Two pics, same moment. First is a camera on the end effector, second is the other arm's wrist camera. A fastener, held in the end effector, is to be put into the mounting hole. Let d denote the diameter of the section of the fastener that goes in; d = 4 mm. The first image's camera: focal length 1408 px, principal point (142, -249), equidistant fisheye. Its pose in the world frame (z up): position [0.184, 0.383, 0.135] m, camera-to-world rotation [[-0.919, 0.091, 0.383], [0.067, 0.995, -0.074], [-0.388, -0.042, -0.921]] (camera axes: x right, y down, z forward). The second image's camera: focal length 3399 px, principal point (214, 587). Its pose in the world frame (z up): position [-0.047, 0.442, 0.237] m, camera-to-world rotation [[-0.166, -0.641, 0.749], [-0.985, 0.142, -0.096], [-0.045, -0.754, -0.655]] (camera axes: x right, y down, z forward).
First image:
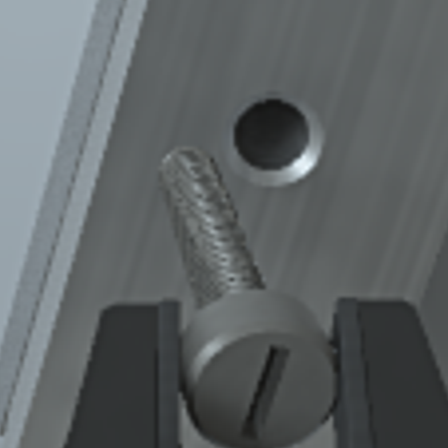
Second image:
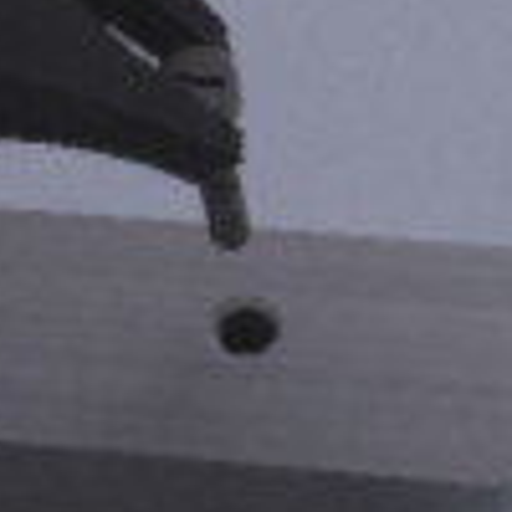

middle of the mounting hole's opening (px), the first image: (272, 139)
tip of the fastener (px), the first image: (187, 172)
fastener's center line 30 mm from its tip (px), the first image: (264, 391)
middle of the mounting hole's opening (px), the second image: (244, 327)
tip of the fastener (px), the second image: (231, 233)
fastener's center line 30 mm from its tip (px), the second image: (196, 81)
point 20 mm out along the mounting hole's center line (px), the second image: (220, 216)
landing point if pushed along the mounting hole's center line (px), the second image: (239, 273)
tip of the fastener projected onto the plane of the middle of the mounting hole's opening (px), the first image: (186, 137)
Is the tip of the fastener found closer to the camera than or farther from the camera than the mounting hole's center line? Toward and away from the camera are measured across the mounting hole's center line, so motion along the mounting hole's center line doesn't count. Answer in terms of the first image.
closer
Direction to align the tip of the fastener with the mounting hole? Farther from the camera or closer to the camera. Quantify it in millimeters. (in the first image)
farther, 1 mm
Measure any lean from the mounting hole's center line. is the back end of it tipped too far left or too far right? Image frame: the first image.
right
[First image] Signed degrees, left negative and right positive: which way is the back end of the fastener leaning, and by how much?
+6.0°
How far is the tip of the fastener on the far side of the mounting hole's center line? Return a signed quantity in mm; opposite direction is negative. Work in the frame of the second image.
6
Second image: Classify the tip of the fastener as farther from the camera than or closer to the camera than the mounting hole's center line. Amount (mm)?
farther, 6 mm
